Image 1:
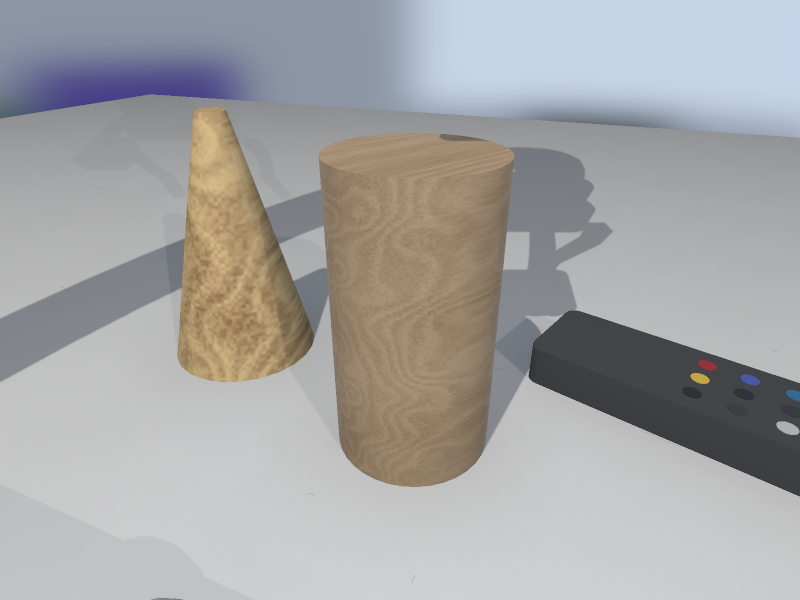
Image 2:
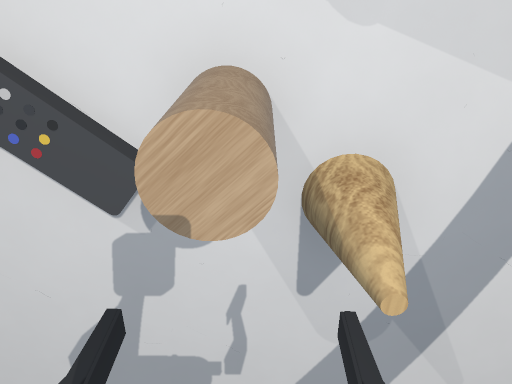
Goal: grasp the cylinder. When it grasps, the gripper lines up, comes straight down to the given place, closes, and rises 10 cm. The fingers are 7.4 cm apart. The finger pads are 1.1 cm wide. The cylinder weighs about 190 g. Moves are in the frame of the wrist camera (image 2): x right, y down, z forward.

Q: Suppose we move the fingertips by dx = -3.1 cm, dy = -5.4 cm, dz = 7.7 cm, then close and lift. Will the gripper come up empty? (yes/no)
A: yes

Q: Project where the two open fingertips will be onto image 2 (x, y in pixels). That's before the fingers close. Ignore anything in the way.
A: (114, 175) and (251, 176)
